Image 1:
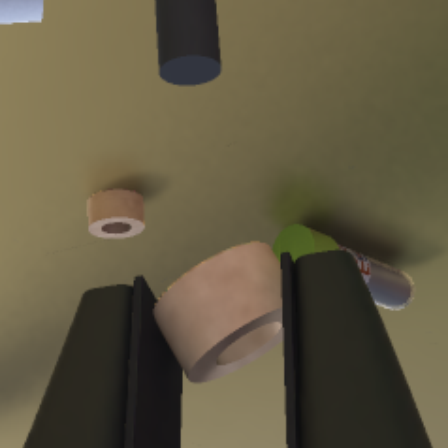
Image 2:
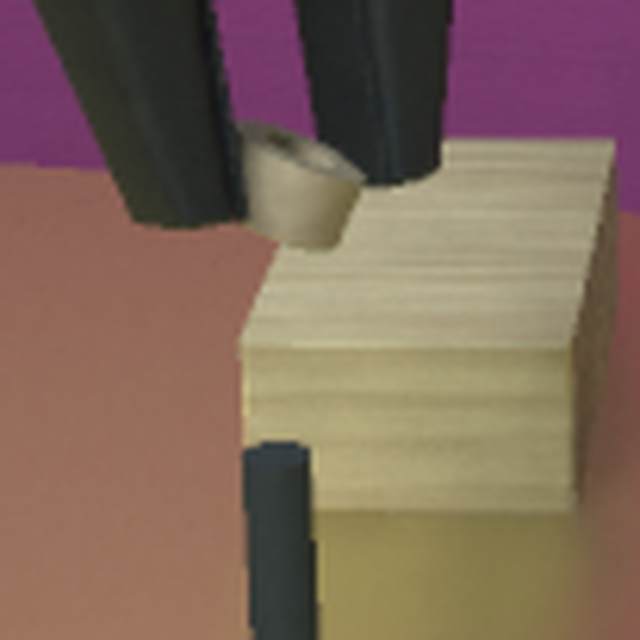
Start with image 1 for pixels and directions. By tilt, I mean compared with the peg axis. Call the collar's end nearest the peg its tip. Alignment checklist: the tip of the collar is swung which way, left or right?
left

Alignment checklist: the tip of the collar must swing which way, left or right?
right
